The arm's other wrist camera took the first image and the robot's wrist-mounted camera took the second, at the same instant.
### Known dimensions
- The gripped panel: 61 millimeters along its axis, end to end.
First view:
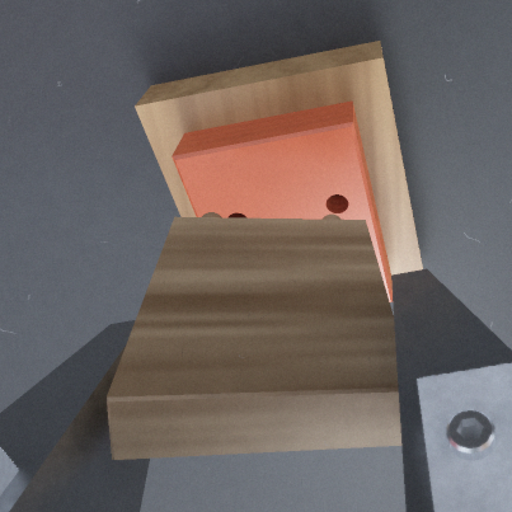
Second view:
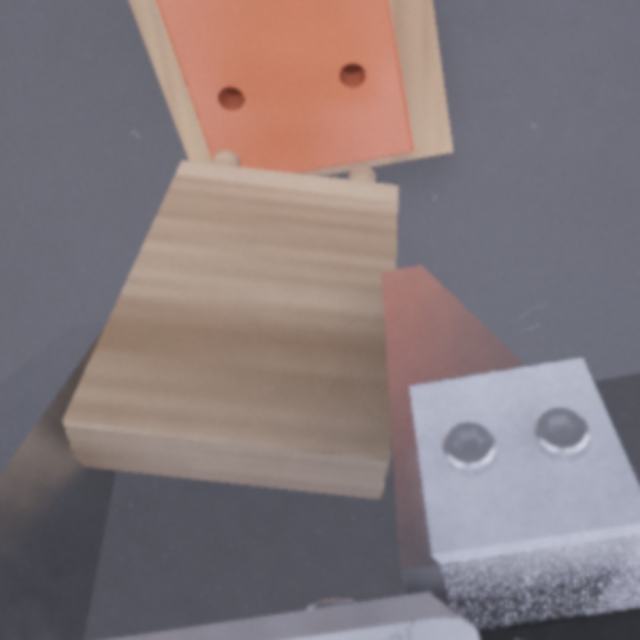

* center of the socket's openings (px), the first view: (287, 213)
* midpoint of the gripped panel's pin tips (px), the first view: (272, 222)
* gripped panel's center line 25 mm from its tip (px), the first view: (270, 280)
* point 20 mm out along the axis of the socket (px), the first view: (280, 259)
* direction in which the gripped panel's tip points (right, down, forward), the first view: [-0.14, -0.36, 0.92]
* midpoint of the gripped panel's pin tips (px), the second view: (295, 166)
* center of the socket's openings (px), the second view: (291, 87)
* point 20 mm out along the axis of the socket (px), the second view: (286, 129)
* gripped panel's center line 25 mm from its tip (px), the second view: (275, 256)
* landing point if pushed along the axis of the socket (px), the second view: (299, 125)
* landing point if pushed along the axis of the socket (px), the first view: (280, 182)

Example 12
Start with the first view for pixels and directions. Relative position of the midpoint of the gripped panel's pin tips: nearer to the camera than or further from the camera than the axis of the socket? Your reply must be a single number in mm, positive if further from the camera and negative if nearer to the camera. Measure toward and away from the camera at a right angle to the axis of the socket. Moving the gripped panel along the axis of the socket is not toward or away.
-9

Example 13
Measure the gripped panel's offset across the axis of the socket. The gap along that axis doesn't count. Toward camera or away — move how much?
9 mm away from the camera.

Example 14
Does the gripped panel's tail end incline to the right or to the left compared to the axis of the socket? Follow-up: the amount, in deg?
right, 4°

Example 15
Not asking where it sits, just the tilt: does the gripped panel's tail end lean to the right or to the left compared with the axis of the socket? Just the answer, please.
right

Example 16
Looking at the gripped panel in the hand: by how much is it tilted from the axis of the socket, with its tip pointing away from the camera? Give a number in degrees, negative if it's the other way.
+8

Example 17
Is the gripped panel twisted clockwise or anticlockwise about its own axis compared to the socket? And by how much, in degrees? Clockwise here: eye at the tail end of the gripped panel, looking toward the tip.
clockwise, 17°

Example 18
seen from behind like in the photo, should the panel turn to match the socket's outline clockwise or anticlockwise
anticlockwise

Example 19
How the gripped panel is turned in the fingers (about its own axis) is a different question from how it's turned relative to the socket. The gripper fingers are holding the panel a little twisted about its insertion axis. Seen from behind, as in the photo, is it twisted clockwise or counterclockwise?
Clockwise

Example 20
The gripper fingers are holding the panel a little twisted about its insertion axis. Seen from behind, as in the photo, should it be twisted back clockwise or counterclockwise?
Counterclockwise

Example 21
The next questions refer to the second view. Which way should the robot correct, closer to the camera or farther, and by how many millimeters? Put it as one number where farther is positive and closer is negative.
-9 mm

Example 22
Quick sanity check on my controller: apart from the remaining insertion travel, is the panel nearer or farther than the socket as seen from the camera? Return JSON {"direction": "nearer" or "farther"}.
{"direction": "farther"}
